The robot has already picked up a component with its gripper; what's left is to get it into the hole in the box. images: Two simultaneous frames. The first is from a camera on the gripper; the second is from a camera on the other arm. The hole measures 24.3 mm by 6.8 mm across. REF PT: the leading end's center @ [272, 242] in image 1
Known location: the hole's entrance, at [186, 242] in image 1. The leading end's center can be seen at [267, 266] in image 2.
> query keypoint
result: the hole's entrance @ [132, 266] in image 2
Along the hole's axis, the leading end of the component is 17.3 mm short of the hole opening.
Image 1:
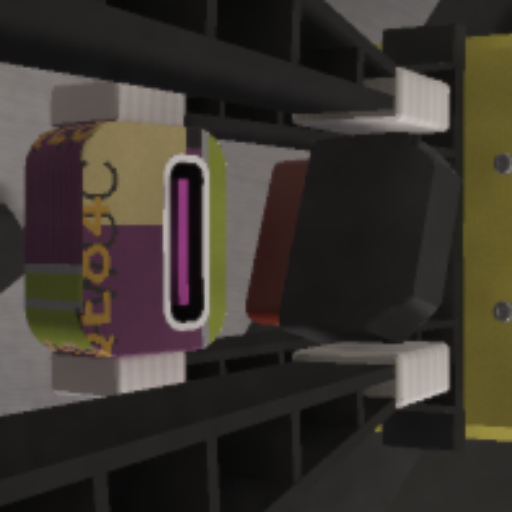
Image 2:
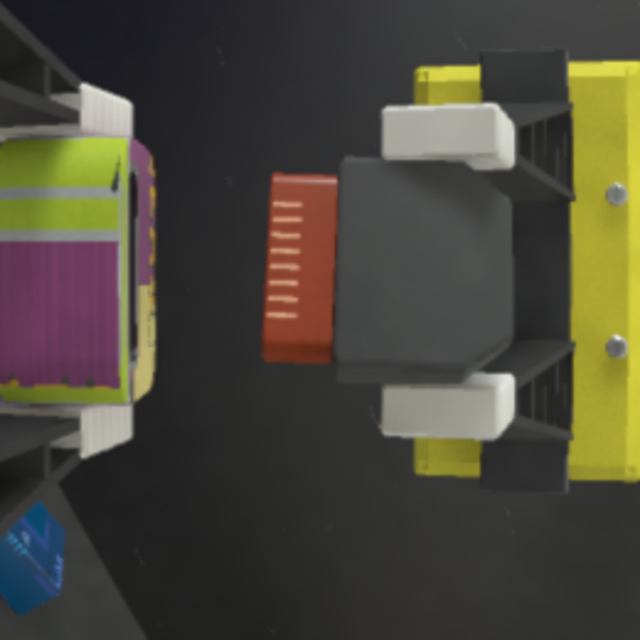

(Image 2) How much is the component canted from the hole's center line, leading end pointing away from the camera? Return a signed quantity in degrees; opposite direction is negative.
1
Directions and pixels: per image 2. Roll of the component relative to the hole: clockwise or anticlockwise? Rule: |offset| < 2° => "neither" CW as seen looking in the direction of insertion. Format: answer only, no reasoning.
clockwise
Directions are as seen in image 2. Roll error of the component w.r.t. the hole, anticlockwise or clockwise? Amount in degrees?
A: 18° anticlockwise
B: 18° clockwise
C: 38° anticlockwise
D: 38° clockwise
B
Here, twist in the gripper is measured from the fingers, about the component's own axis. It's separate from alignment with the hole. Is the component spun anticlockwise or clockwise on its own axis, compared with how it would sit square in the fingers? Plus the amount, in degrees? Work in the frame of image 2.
18° clockwise
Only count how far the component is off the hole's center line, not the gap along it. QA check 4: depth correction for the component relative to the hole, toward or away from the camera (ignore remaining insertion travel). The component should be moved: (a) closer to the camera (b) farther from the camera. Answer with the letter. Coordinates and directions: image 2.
b
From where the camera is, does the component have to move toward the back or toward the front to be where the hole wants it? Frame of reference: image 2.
back
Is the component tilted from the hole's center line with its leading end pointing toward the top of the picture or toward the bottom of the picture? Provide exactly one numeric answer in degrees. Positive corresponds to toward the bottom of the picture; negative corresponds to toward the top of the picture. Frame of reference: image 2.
-2
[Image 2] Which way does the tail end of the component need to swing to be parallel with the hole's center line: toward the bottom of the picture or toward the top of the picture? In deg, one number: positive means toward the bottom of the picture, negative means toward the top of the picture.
-2
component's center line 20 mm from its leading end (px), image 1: [377, 237]
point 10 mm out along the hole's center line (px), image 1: [228, 242]
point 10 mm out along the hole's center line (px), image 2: [210, 266]
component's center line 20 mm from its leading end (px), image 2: [428, 271]
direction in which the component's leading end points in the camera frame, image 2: [-1.00, -0.03, 0.04]
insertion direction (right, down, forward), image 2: [-1.00, 0.00, 0.01]
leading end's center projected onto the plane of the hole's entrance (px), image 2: [130, 266]
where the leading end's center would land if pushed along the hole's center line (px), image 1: [196, 242]
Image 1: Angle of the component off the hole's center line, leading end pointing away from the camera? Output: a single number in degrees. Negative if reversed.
-1
